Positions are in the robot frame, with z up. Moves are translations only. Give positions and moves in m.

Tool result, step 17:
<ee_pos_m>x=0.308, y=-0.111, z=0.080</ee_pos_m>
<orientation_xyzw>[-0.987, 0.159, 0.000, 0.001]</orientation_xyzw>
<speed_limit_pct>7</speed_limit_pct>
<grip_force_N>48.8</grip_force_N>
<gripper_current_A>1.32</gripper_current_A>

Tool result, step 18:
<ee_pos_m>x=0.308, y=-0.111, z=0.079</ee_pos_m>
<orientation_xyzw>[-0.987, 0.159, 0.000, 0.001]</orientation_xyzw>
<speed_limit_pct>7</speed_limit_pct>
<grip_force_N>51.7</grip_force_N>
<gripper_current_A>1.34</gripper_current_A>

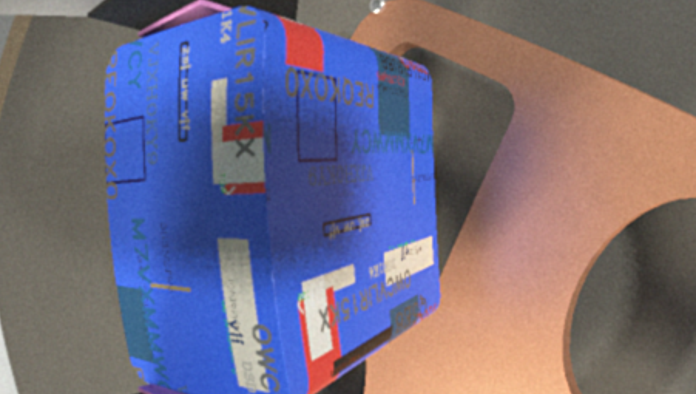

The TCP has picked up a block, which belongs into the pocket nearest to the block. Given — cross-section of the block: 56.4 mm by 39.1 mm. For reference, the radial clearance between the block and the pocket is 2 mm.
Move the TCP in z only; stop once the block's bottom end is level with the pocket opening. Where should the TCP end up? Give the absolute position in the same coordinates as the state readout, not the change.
x=0.308, y=-0.111, z=0.062

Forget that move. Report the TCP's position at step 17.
x=0.308, y=-0.111, z=0.080

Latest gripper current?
1.34 A

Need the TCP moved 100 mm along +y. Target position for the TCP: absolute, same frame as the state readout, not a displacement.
x=0.308, y=-0.011, z=0.079
